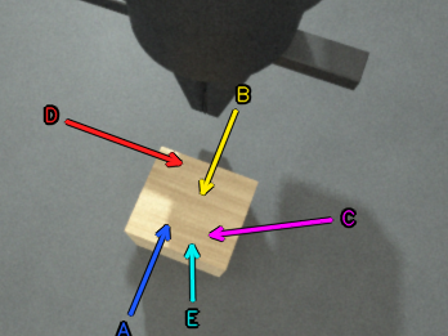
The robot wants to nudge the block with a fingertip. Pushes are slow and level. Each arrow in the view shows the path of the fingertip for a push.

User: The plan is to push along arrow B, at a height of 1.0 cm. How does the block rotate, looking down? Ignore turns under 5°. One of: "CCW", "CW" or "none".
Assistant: none
